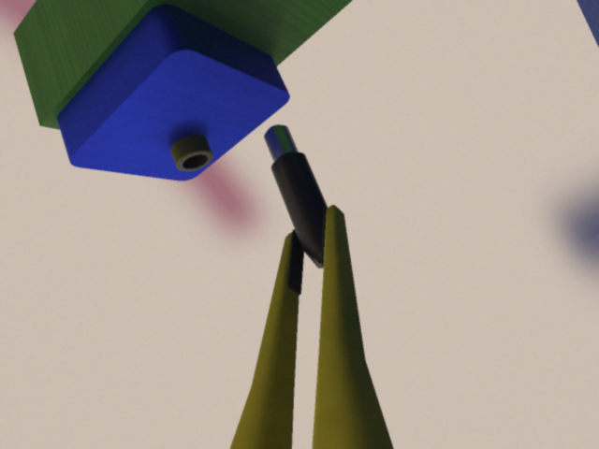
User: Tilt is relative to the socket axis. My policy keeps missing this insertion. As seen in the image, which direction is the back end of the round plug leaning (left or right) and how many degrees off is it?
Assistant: Left, 2 degrees
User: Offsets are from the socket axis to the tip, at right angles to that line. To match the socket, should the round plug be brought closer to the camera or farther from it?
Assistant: Farther
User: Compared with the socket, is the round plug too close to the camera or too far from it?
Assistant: Too close
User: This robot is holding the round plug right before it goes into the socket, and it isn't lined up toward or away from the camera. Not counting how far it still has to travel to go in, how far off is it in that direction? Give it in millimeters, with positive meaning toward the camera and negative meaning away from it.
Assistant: +9.9 mm
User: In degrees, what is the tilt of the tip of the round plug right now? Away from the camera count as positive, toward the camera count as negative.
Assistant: +4°
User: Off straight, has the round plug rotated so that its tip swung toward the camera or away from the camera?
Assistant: Away from the camera
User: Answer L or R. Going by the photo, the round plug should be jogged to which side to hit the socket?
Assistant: L
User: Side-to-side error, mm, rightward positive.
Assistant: 30.9 mm
